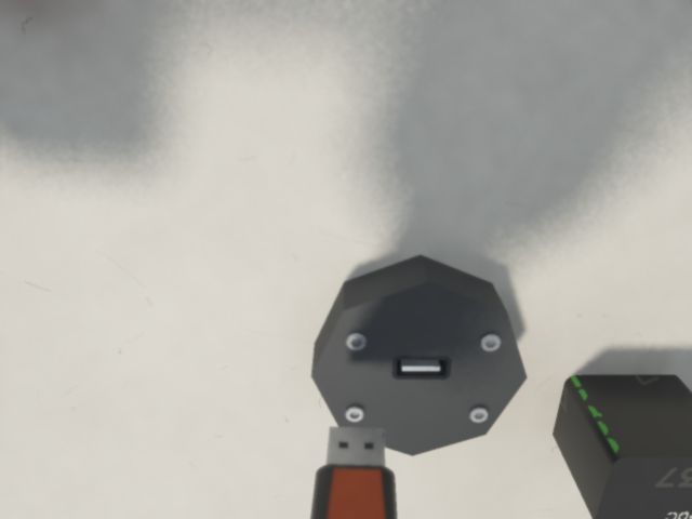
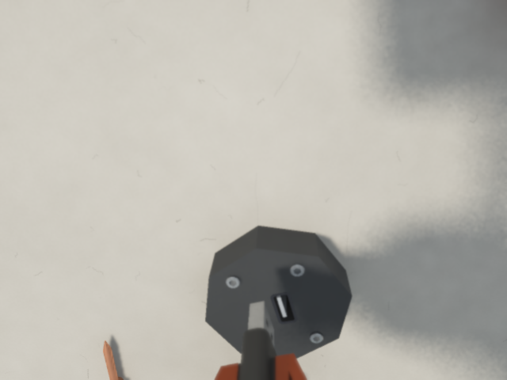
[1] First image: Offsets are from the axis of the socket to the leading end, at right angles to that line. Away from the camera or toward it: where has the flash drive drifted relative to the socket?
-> Away from it
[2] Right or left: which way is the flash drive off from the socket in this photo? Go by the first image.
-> It's off to the left.
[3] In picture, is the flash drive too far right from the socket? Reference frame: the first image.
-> No
